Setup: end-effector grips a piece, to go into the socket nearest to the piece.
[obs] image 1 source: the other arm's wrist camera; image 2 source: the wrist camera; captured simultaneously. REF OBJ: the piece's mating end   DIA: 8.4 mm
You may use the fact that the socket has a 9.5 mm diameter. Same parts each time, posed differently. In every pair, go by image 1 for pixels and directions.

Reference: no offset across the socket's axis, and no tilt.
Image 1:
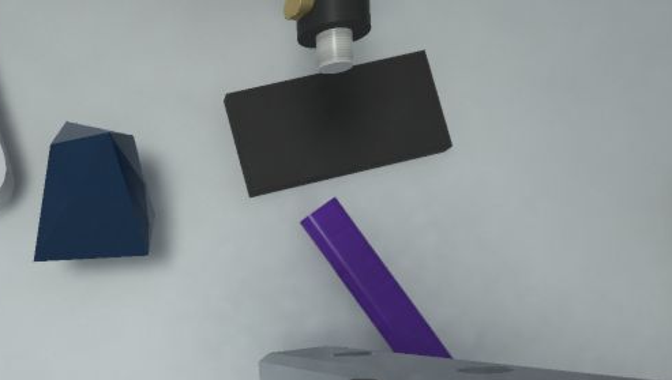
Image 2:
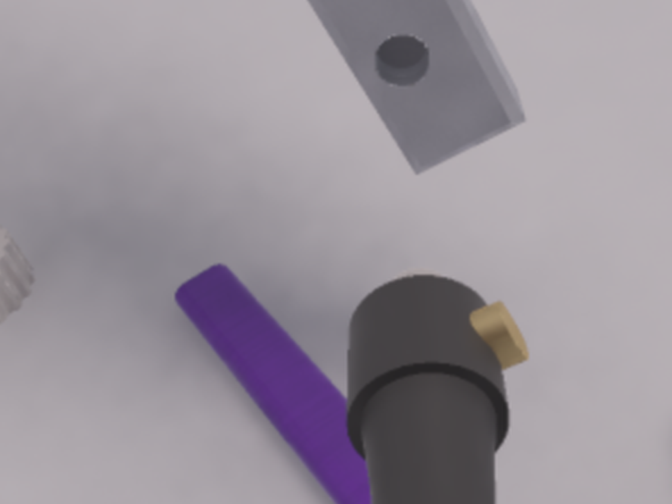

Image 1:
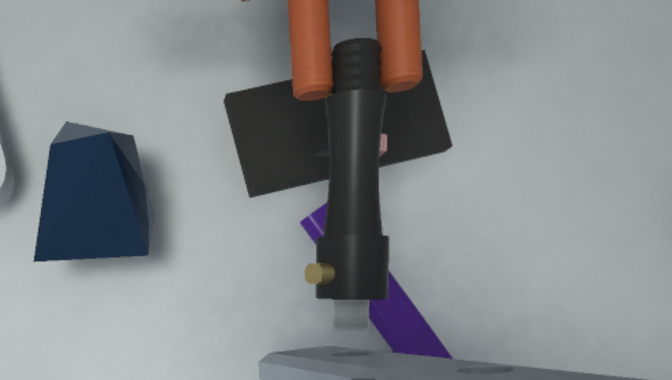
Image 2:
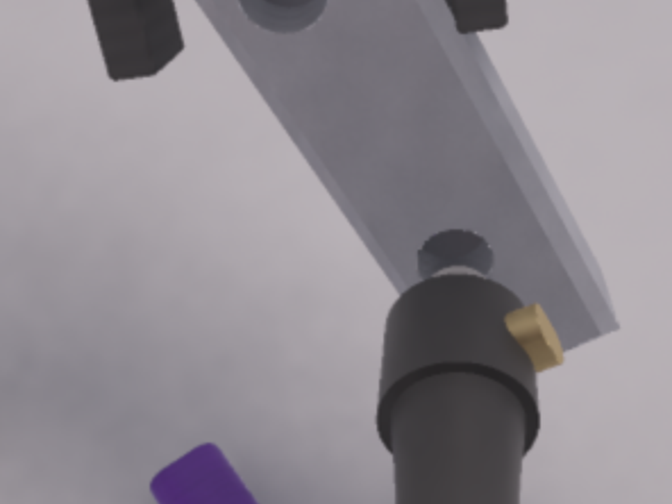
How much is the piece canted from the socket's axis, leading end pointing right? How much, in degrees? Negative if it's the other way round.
-4
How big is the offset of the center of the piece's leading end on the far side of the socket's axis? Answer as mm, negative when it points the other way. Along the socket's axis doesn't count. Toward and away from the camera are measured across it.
0.5
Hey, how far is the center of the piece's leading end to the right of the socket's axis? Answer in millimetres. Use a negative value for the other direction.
-0.1
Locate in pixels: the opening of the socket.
(352, 353)

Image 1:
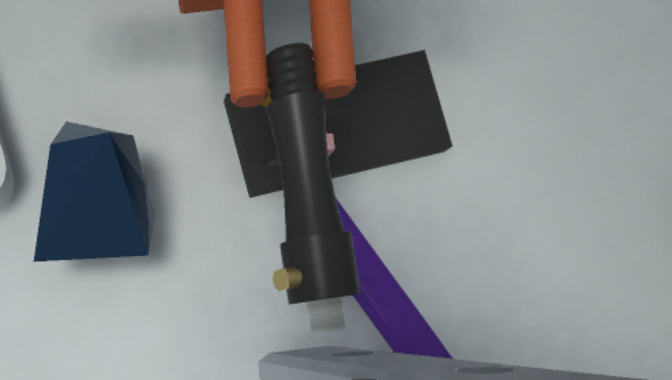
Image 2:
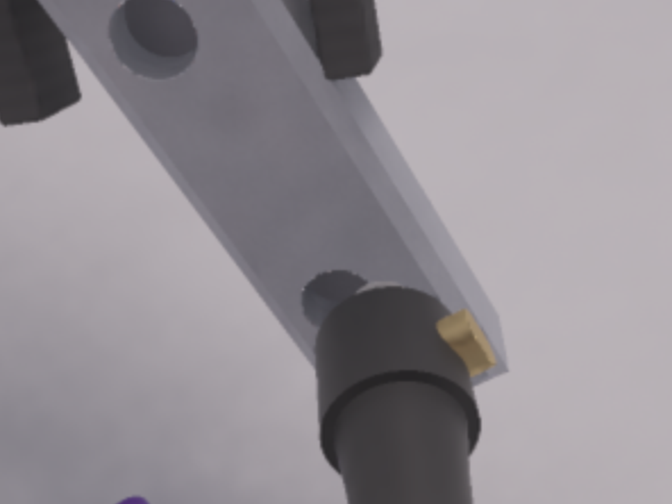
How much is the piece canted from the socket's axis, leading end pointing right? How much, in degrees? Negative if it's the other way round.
5
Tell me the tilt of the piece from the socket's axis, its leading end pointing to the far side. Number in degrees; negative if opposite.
-2
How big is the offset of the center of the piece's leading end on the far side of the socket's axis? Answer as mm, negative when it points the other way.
-3.7
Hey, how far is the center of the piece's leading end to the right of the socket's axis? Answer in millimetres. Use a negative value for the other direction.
-5.2
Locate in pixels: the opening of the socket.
(352, 353)

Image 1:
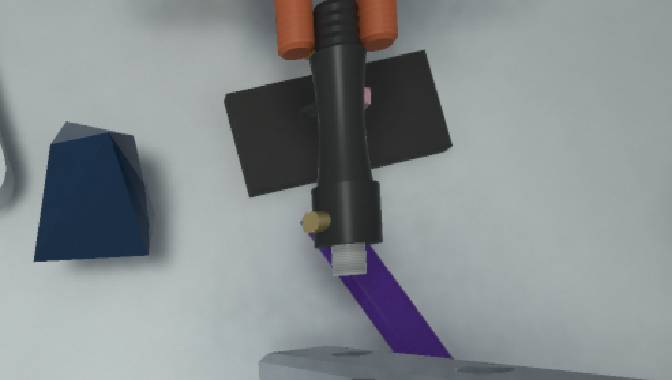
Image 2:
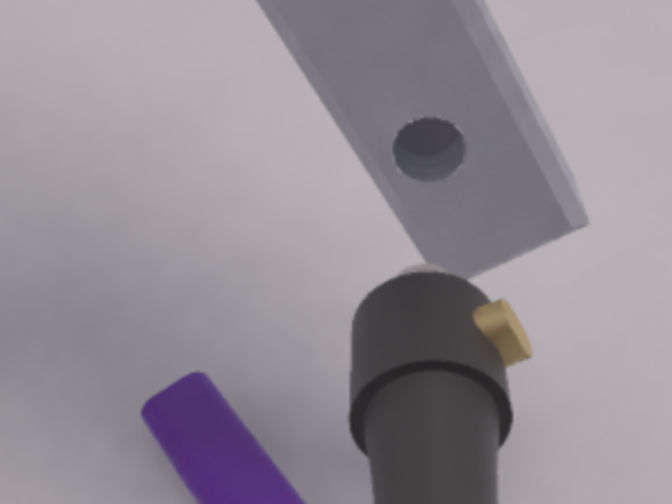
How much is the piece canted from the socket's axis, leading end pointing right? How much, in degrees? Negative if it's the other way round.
0
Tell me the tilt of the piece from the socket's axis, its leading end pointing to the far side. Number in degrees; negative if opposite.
-1
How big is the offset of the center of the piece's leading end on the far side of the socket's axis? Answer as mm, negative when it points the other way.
8.8
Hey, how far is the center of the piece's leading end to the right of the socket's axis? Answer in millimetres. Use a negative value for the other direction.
0.5
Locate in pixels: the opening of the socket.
(352, 353)

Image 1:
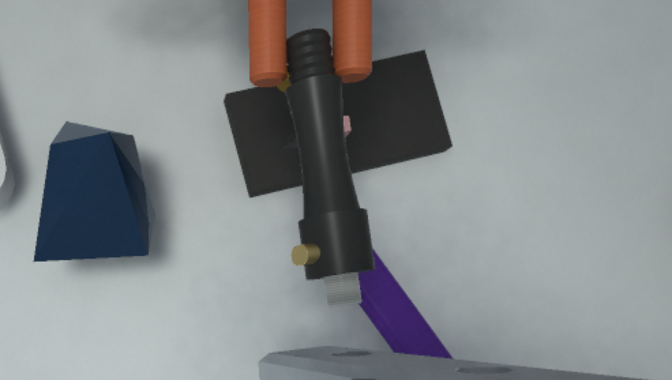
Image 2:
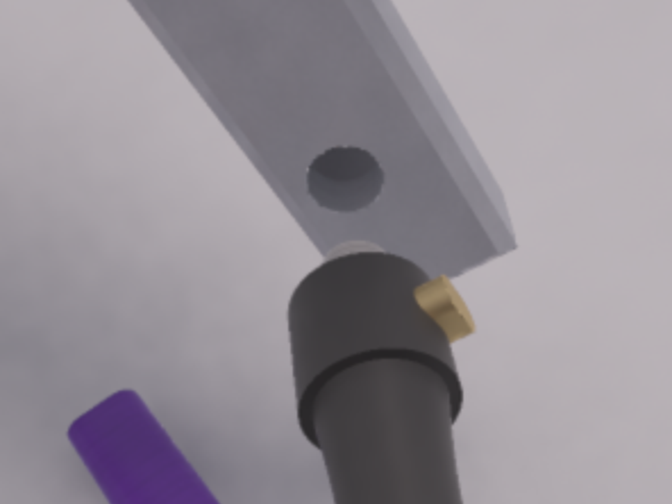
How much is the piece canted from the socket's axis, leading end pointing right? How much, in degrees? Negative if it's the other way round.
5
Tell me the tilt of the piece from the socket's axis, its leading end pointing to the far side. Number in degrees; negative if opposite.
-2
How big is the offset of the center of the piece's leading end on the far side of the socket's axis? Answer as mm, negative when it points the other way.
4.4
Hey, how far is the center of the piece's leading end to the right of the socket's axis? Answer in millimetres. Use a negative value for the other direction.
-1.1
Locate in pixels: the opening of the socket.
(352, 353)

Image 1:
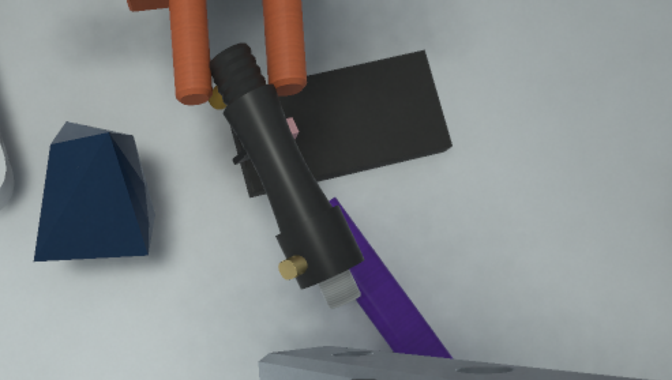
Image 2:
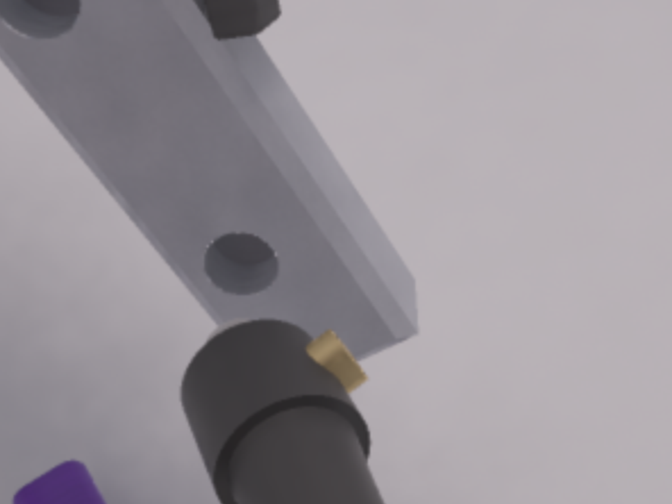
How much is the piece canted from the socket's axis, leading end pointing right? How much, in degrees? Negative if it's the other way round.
21
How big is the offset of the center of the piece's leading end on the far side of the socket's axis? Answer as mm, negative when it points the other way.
3.6
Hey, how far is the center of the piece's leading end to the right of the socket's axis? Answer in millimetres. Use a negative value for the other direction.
-0.9
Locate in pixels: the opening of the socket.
(352, 353)
